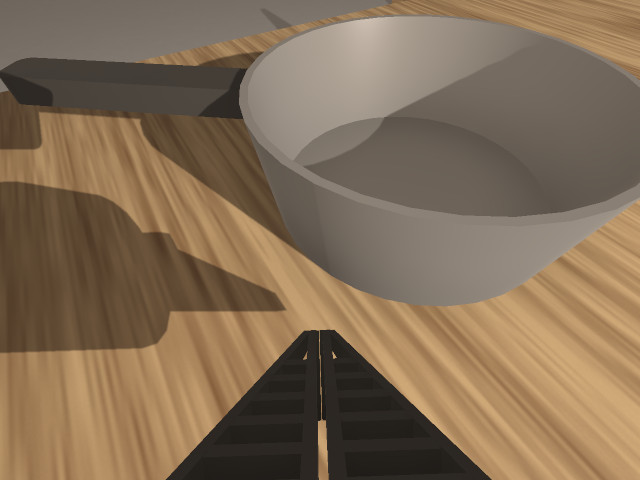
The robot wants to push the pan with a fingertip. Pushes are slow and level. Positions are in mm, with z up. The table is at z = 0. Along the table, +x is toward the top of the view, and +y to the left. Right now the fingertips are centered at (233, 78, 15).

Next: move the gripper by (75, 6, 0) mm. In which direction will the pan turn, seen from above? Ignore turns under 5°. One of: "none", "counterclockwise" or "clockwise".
clockwise

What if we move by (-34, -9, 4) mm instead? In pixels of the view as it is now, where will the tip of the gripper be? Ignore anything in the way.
(349, 442)

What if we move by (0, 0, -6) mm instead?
(319, 343)
